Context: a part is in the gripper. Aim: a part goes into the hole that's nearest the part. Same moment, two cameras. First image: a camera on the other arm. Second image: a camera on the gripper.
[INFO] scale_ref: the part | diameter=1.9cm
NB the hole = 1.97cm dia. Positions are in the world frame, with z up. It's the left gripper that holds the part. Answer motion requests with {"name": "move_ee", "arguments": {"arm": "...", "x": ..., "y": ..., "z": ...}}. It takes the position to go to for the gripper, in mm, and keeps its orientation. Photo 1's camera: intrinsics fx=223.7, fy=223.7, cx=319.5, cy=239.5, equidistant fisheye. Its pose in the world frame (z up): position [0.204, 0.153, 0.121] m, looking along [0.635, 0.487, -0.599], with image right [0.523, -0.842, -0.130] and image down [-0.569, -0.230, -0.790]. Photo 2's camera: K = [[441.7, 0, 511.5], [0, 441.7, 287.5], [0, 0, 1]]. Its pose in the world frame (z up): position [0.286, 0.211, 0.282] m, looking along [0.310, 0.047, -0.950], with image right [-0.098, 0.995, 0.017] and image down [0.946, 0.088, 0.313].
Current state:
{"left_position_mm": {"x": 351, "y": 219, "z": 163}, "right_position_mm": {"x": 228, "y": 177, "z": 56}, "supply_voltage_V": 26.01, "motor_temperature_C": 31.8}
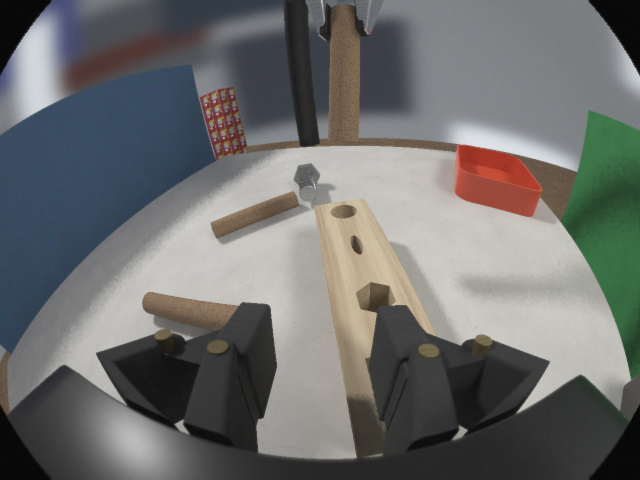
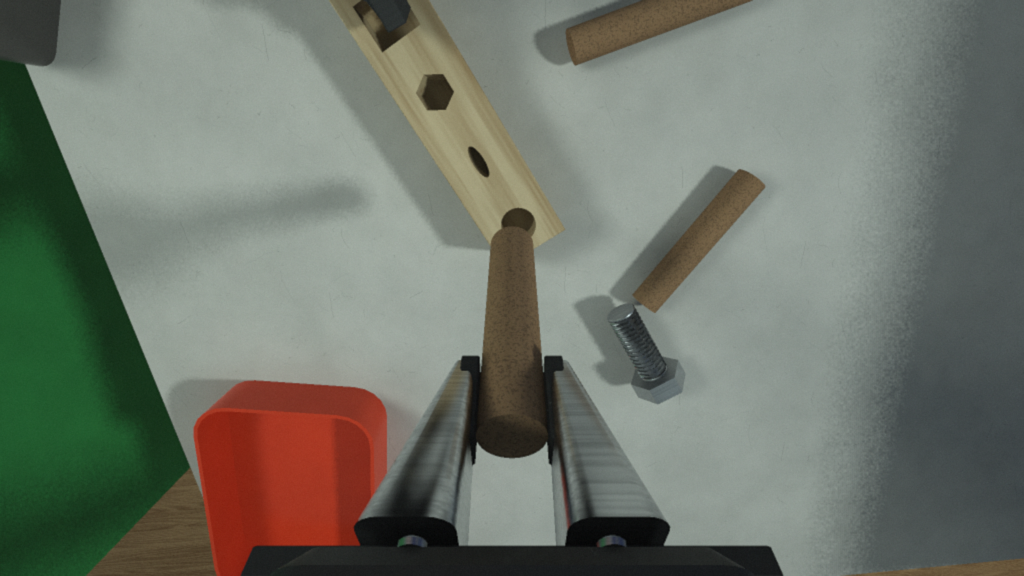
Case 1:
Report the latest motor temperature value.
31.8 C
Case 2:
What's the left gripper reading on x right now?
351 mm
